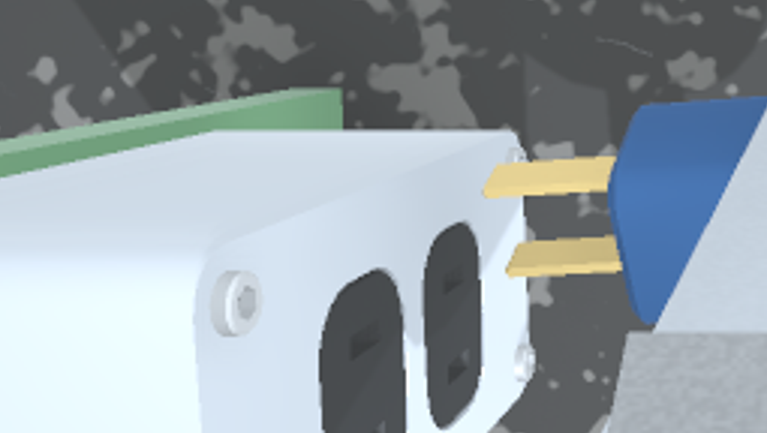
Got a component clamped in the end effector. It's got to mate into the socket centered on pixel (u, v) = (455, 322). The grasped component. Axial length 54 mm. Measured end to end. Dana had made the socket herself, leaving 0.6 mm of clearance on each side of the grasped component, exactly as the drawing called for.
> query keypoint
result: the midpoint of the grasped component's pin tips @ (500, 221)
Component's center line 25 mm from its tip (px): (682, 209)
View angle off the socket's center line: 70 degrees
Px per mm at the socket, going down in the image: 7.3
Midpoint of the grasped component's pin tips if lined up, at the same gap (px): (512, 323)
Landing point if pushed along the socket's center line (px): (442, 220)

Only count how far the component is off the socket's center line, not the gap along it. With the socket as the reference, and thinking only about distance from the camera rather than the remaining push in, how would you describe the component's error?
Closer to the camera than the target

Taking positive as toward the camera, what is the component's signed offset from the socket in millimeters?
+6.7 mm

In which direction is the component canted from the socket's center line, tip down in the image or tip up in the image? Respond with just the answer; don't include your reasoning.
Down

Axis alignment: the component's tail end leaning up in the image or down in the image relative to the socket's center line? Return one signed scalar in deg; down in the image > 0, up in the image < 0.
-4

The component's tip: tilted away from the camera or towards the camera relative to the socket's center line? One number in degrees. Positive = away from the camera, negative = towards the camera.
3

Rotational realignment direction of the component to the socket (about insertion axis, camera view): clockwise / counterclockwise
clockwise

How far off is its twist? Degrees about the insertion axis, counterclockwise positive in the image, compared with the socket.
+22
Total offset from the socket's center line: 15.4 mm
